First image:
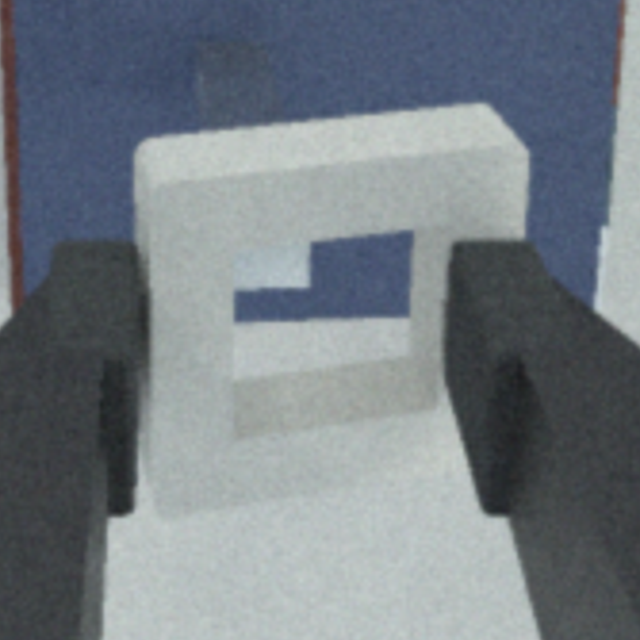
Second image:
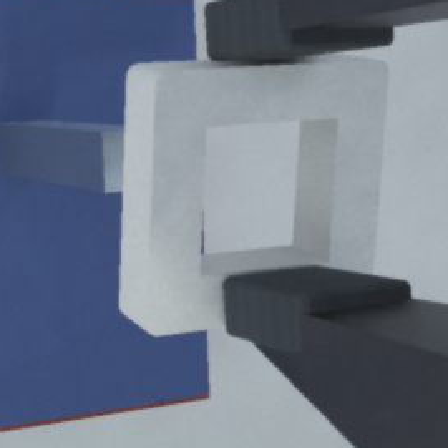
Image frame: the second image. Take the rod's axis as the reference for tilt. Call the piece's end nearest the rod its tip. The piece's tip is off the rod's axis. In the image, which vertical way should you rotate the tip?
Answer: Down
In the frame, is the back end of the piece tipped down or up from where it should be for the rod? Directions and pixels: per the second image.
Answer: down
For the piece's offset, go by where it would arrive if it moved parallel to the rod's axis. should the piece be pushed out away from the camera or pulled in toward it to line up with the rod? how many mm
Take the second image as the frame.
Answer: pulled in toward the camera, 6.2 mm
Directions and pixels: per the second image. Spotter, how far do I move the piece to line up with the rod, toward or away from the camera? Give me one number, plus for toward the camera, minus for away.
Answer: +6.2 mm
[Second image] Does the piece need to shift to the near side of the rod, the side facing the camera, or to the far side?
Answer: near
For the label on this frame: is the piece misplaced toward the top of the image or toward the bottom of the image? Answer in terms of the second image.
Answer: Bottom
